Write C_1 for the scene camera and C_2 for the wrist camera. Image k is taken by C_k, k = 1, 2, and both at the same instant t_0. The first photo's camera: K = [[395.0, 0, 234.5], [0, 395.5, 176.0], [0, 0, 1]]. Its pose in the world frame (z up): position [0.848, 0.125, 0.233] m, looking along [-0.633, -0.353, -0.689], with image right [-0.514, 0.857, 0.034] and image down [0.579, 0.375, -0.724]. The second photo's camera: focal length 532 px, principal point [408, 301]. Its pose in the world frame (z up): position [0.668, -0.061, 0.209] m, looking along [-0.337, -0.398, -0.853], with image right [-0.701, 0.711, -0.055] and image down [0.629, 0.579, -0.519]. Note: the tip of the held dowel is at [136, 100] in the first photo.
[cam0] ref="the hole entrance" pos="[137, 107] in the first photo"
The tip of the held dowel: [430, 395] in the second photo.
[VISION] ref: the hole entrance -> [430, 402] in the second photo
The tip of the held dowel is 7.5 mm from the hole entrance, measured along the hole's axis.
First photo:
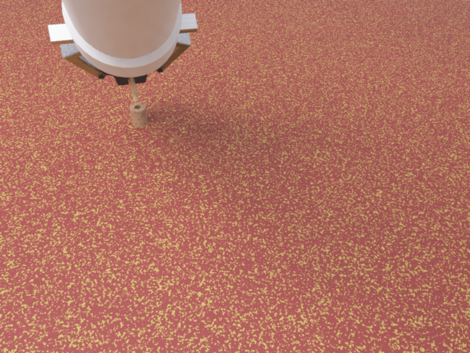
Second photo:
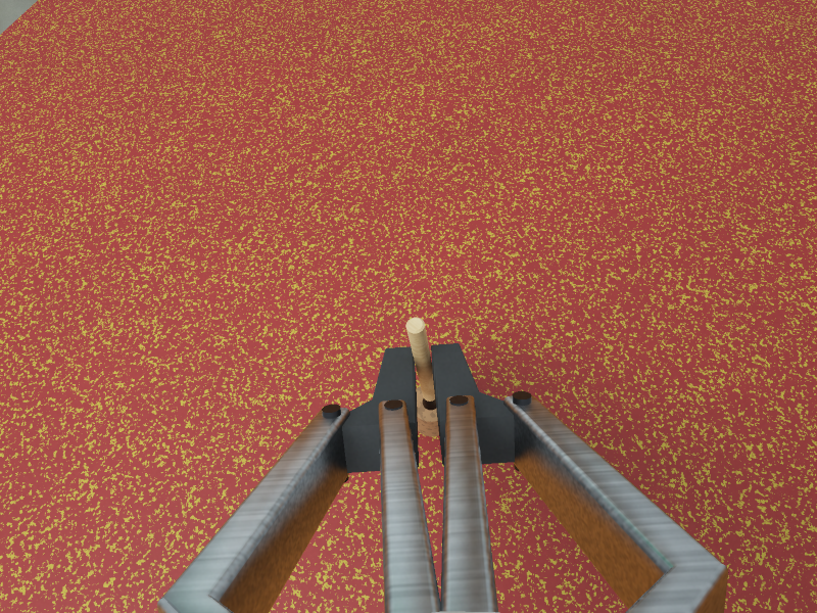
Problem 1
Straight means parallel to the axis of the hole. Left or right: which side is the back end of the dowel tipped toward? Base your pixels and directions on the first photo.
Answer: Left
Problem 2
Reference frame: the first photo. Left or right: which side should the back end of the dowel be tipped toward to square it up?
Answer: Right
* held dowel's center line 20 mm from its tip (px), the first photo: [131, 81]
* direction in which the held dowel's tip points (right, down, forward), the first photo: [0.04, 0.73, 0.68]
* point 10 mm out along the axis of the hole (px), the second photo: [430, 392]
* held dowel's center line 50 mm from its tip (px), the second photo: [415, 326]
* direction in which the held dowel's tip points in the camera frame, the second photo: [0.12, 0.54, 0.83]
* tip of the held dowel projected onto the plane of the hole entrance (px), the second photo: [430, 402]
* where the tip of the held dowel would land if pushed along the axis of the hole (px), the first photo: [137, 107]
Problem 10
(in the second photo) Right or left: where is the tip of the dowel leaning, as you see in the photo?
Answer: right
